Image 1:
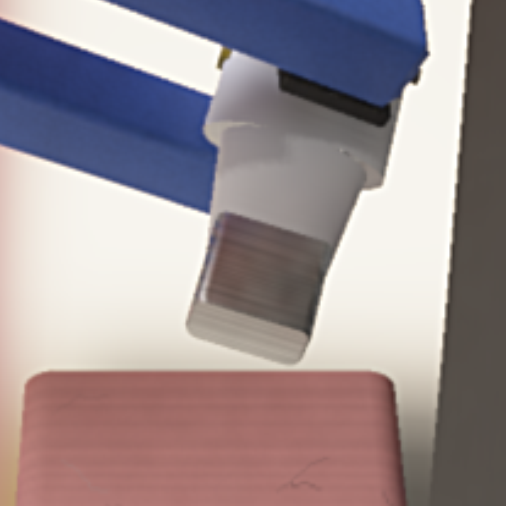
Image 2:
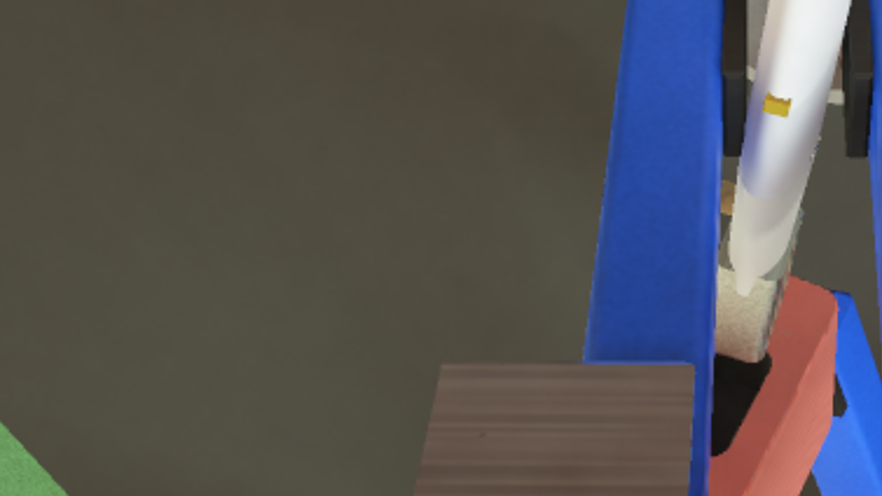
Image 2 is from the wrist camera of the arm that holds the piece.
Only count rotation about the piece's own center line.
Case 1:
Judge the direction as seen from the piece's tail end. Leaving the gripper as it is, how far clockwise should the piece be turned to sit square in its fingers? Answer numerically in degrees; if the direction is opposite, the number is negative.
-13
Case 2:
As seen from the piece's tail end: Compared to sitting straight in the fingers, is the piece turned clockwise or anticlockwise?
clockwise
